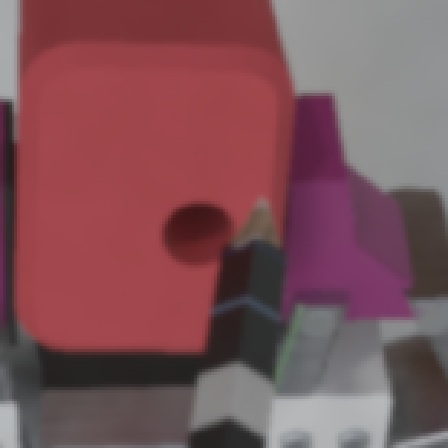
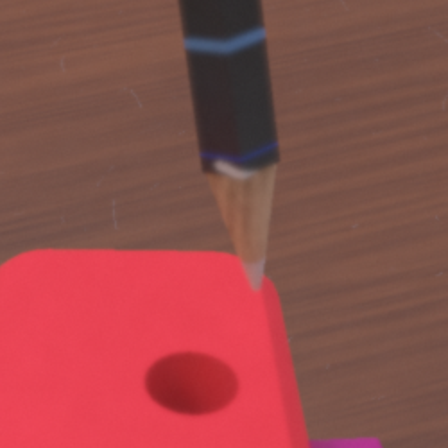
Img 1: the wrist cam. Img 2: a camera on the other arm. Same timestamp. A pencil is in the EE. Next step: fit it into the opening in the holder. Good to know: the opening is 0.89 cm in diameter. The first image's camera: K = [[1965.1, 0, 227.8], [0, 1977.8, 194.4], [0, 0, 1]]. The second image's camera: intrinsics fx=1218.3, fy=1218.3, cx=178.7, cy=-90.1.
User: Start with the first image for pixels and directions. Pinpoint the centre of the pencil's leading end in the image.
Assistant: (262, 201)
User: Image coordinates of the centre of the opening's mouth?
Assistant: (198, 234)
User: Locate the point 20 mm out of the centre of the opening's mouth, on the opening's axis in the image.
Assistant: (212, 328)
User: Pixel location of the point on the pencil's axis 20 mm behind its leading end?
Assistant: (249, 292)
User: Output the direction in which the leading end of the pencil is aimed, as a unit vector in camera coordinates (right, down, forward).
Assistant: [0.08, -0.48, 0.87]
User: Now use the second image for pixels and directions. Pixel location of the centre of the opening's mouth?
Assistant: (191, 382)
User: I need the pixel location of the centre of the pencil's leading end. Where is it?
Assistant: (256, 288)
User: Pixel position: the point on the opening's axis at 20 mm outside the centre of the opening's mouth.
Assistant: (202, 193)
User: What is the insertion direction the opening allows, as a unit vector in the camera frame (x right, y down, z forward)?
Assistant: [-0.05, 0.95, 0.30]
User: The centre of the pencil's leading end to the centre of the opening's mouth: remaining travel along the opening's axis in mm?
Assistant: 5.1 mm
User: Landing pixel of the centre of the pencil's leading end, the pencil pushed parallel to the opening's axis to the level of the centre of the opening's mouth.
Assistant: (252, 331)
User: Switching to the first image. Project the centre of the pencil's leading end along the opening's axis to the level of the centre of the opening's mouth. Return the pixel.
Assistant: (258, 179)
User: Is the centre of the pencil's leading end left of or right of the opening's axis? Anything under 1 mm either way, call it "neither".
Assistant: Right
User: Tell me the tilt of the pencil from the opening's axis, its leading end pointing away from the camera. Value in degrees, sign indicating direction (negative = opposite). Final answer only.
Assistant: 2
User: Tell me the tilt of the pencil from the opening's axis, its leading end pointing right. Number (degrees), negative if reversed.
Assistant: 10
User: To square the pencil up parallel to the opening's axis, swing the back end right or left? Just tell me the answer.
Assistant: Right
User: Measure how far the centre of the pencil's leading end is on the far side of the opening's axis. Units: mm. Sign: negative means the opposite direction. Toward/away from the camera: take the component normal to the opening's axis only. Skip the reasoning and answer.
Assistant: -5.9
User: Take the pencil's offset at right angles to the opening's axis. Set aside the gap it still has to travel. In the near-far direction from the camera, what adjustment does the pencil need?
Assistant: Move it farther from the camera.
